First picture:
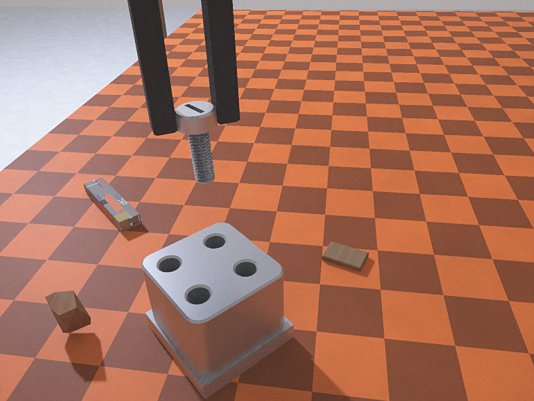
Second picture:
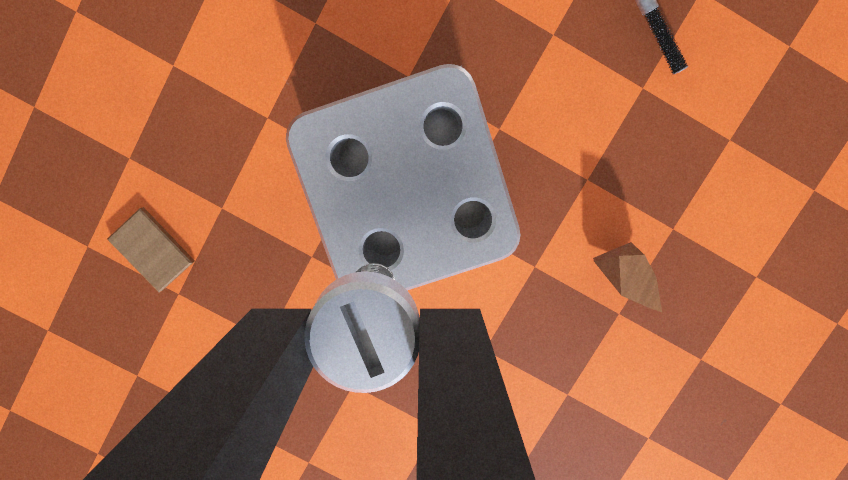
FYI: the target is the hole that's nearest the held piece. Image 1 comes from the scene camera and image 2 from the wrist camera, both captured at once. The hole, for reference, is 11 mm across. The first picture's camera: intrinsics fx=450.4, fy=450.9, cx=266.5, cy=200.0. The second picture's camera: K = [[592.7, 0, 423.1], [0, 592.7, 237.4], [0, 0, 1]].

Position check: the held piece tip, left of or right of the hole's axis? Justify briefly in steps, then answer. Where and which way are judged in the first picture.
Leading end at [205, 179], hole at [214, 240]
Gap along the axis ≈ 39.6 mm
Pushed straight in, it lands at [212, 241]
Its miss has a component of 2.1 px left
Scale that way ≈ 1.85 px/mm
Offset = 2.1 / 1.85 = 1.1 mm
Answer: Left

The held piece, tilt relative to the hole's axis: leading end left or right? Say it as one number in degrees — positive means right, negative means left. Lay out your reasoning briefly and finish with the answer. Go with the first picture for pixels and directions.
Leading end at [205, 179]
30 mm back along its center line: [196, 123]
If it were straight, that would be at [198, 122]
The difference has a component of 2.1 px left
At about 2.21 px/mm, that's 2.1 / 2.21 = 1.0 mm
Its rear end leans asin(1.0 / 30) = 2° that way, so its leading end points right
Answer: 2
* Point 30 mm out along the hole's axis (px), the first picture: [209, 194]
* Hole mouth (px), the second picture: [381, 250]
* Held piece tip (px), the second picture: [373, 284]
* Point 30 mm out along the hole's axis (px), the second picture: [372, 273]
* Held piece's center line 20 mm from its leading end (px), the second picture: [368, 309]
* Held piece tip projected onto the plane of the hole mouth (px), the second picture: [385, 250]
